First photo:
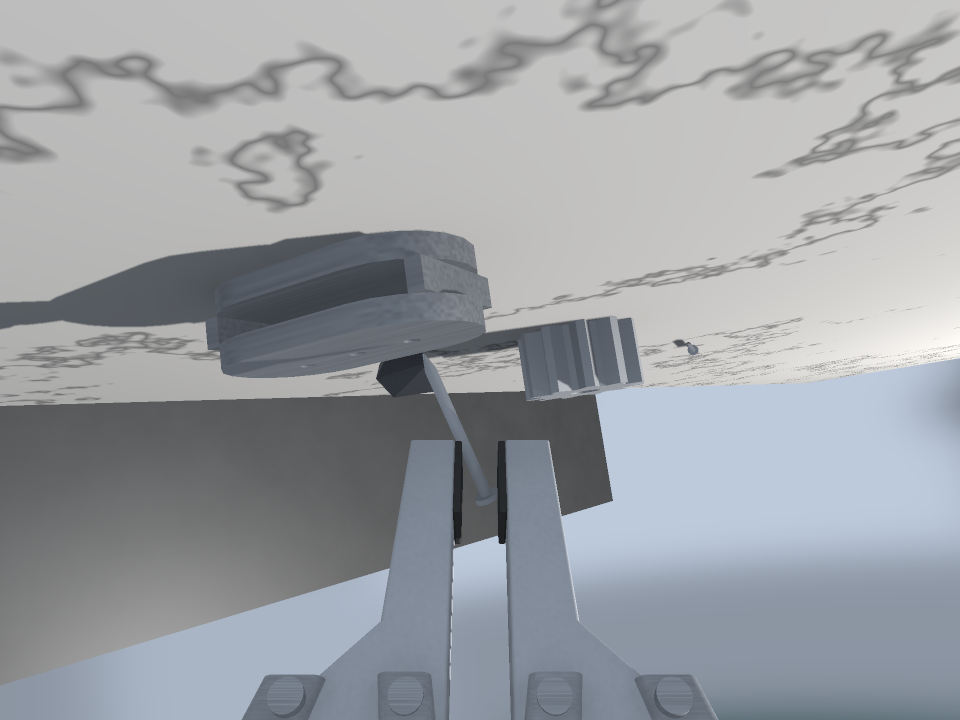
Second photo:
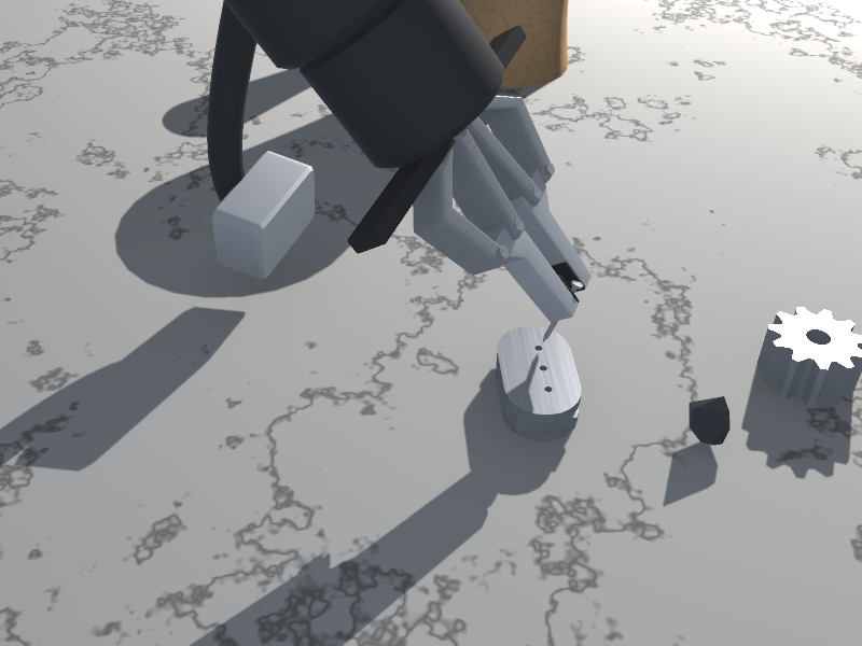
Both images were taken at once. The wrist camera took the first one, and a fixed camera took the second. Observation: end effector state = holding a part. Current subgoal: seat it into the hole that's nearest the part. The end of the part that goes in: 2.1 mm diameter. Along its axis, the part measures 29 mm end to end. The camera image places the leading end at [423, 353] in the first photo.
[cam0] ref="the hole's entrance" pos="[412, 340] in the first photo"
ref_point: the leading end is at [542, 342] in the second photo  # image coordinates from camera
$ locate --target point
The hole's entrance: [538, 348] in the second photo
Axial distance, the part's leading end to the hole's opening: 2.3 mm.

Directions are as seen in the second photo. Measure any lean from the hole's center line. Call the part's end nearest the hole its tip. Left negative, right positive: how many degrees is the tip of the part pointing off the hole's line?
-21°
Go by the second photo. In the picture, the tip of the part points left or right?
left
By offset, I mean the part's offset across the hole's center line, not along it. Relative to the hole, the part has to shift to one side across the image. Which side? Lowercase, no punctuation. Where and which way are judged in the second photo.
left
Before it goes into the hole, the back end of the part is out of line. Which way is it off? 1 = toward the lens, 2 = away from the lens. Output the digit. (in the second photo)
2
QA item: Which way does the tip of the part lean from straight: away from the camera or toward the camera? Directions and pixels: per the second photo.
The tip leans 11° toward the camera.
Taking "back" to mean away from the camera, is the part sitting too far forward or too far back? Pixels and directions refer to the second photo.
too far back
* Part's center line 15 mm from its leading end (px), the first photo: [457, 430]
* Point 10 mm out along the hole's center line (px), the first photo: [419, 398]
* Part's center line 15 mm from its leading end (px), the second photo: [560, 312]
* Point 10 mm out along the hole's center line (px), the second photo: [540, 328]
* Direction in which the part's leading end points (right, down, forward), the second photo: [-0.39, 0.78, 0.49]
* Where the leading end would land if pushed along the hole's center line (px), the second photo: [542, 346]
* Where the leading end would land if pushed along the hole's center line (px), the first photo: [421, 340]
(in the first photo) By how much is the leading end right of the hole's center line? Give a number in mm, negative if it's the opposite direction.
2
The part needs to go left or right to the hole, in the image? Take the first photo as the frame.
Left
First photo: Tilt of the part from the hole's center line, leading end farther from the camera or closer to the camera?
Closer
